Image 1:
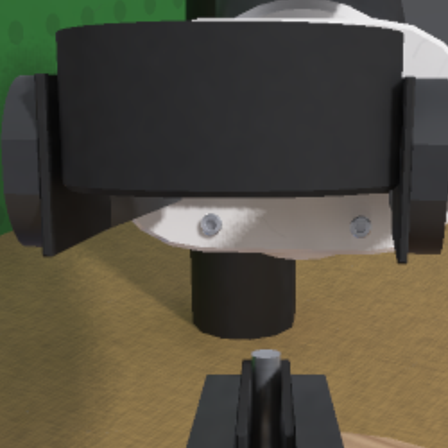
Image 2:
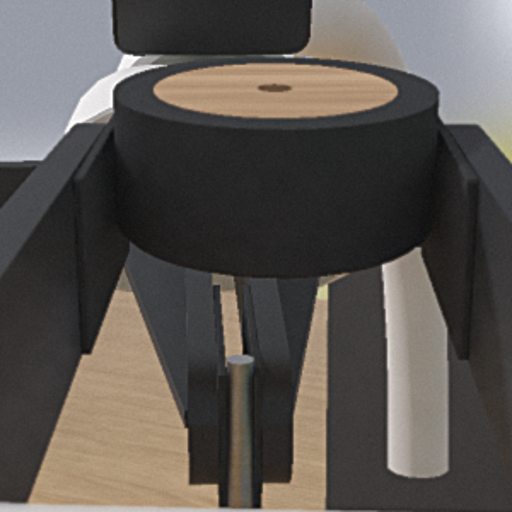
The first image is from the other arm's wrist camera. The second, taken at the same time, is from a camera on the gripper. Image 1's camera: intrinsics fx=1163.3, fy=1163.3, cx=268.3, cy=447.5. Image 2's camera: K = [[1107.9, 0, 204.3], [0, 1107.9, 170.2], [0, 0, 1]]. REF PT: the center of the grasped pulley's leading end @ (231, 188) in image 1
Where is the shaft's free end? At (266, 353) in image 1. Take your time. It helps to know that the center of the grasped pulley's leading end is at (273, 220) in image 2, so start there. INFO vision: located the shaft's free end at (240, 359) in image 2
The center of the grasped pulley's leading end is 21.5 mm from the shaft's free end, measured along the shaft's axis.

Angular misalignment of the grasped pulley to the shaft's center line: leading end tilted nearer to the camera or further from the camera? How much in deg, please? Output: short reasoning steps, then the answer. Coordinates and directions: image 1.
If it were straight, the grasped pulley would be seen about 81° from end-on
It's seen about 87° from end-on
Its back end leans 87 - 81 = 6° further from the camera, so its leading end points nearer to the camera
Answer: 6 degrees nearer
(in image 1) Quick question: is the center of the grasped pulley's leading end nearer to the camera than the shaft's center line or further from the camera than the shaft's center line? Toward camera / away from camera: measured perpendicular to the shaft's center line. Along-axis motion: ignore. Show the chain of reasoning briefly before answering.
Image 1: leading end at (231, 188), shaft at (266, 353)
Image 2: leading end at (273, 220), shaft at (240, 359)
Let g be the gap along the axis, d the offset away from image 1's camera, and s the offset to the right in image 1
s ≈ -4.4 mm
In image 1 it looks 21.6 mm out along the axis: 0.95 g + 0.3 d = 21.6
In image 2 it looks 19.0 mm out along the axis: 0.94 g - 0.35 d - 0.02 s = 19.0
Solving: g = 21.5 mm, d = 3.8 mm
Answer: further
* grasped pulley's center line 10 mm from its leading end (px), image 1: (231, 108)
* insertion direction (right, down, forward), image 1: [0.00, 0.93, 0.37]
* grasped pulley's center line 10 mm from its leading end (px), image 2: (274, 151)
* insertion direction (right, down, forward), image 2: [0.01, 0.98, 0.19]
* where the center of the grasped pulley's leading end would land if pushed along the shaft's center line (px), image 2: (272, 367)
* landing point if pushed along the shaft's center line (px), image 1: (233, 346)
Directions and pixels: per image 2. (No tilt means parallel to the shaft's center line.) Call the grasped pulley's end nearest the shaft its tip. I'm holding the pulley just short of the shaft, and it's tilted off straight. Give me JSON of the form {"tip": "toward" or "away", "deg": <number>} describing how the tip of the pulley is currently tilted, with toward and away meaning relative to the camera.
{"tip": "away", "deg": 6}
